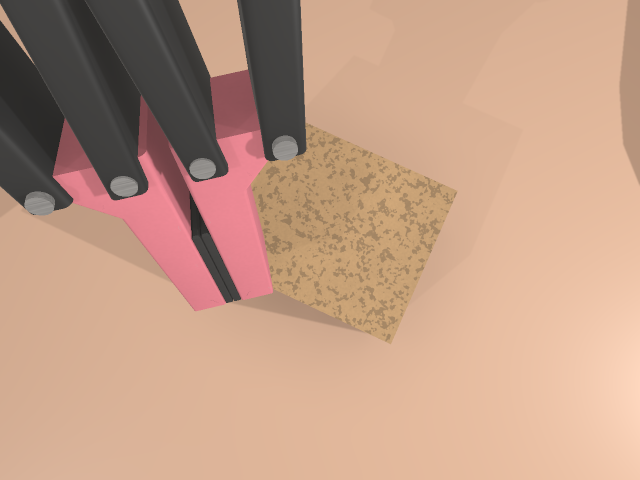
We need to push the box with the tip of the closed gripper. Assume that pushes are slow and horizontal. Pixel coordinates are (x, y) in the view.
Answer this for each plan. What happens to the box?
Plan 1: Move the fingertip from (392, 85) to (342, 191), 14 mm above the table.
It slides along with almost no turn.
